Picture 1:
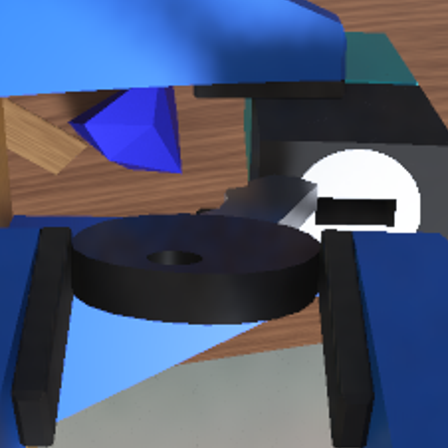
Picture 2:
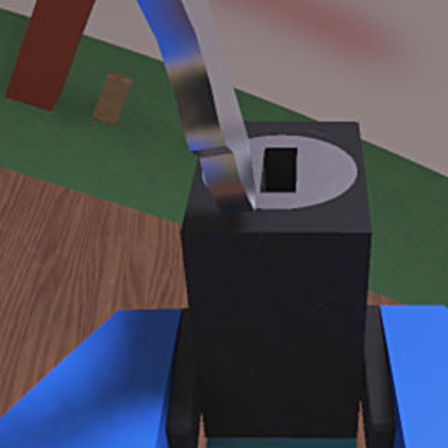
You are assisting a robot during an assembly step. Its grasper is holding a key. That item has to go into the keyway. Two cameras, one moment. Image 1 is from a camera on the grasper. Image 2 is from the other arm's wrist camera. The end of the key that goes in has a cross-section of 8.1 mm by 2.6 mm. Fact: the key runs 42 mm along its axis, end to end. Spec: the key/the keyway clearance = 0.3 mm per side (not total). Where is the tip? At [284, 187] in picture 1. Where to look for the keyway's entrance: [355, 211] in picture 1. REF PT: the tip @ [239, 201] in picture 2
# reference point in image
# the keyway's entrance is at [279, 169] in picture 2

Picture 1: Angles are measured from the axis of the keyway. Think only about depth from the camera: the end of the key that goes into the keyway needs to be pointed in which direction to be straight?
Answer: Toward the camera
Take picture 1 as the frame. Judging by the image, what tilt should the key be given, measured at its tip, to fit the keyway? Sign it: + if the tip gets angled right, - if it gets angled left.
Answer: -12°
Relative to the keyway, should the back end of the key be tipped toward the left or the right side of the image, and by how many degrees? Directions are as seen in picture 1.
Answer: Toward the right side, 12 degrees
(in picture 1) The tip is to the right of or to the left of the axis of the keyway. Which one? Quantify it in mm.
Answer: Left, 6.7 mm
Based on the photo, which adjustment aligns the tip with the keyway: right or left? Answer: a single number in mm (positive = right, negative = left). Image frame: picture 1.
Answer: 6.7
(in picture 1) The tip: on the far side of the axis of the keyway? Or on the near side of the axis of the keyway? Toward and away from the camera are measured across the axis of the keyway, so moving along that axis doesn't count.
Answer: Near side
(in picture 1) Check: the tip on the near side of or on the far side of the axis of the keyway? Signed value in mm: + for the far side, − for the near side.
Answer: -5.0
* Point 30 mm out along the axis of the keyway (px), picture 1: [397, 346]
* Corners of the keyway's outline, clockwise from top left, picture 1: [316, 197], [397, 199], [394, 226], [314, 224]
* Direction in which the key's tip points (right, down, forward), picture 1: [0.23, -0.35, 0.91]
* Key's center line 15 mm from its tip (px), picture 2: [192, 58]
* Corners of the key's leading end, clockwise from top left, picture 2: [225, 193], [255, 189], [255, 210], [223, 214]
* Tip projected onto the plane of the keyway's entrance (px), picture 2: [240, 214]
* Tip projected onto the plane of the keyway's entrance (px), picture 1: [283, 183]
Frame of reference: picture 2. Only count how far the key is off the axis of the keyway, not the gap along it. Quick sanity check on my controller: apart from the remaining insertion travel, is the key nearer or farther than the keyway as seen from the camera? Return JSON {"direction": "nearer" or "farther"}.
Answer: {"direction": "nearer"}
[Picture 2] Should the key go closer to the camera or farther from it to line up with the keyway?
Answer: Farther
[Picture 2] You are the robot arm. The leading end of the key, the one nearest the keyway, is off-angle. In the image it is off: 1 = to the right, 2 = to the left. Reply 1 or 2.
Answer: 1
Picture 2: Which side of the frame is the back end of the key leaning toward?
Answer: Left
